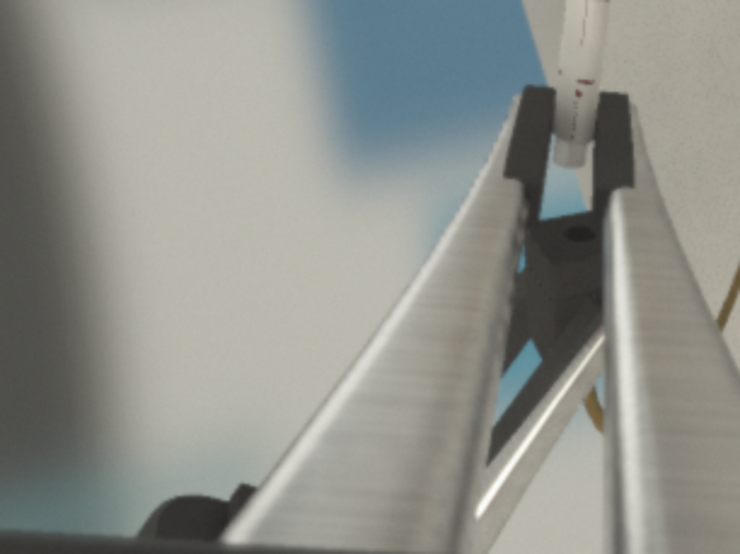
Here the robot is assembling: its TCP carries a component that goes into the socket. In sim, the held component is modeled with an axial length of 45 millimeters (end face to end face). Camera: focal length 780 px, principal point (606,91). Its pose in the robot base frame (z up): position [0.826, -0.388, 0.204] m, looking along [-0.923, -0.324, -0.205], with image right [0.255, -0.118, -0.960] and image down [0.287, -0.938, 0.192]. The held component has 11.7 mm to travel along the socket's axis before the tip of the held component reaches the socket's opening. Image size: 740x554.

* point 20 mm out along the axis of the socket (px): (577,131)
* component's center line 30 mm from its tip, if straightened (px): (564,2)

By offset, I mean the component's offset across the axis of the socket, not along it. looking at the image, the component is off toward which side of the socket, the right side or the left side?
the left side

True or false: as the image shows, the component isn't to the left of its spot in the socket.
False

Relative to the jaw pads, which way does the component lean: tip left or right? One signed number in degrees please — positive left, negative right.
2
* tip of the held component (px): (568,163)
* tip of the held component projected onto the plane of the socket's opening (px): (570,220)
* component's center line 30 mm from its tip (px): (587,2)

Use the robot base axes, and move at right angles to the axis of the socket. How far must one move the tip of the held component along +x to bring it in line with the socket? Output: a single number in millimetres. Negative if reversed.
5.6
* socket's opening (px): (580,233)

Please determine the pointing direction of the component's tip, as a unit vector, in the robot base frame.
[0.02, -0.97, 0.25]

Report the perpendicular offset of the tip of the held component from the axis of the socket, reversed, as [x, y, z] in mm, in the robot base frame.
[5.6, -0.1, -0.6]
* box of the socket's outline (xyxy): [563, 226, 597, 242]

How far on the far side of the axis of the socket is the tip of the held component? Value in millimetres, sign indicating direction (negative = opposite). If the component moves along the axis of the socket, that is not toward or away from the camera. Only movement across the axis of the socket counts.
5.3

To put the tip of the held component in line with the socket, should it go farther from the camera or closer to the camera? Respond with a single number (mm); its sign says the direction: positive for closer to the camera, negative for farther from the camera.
5.3

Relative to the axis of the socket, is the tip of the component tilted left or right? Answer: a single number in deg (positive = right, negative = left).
-8

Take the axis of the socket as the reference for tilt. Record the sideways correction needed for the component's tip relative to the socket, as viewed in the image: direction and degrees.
Right, 8°

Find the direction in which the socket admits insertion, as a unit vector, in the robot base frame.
[0.00, -0.99, 0.11]
